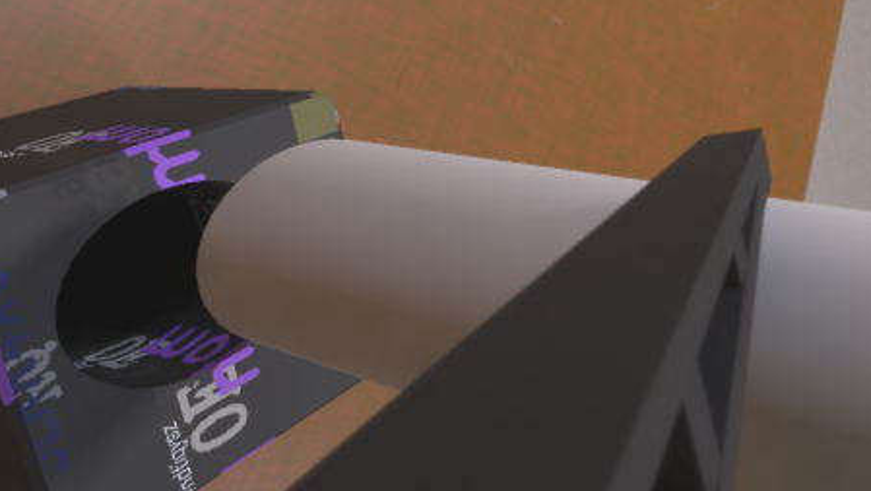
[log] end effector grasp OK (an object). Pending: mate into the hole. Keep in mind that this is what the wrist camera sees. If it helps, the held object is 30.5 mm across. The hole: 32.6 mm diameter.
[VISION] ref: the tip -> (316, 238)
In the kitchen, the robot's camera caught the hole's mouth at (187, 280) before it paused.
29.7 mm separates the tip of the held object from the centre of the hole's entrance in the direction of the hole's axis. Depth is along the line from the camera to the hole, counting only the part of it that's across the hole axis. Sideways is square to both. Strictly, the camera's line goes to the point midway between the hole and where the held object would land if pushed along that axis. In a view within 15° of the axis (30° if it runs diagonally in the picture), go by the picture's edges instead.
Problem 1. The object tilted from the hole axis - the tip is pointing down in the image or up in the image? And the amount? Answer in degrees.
Up, 3 degrees
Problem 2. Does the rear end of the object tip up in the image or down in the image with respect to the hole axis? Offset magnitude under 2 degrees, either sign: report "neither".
Down
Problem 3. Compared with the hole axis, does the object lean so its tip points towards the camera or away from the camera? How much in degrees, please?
Away, 2 degrees
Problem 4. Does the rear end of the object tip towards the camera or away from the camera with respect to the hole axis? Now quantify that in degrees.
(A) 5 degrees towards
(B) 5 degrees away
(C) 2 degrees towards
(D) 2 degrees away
C
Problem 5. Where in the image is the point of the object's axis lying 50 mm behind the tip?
(542, 290)
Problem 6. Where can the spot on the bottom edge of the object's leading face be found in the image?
(266, 342)
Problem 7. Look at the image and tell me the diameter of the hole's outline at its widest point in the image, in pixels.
258 px
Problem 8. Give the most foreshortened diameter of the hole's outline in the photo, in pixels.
181 px
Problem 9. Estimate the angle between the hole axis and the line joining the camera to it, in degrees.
29 degrees
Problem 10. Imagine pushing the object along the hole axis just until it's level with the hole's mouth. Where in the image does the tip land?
(203, 223)
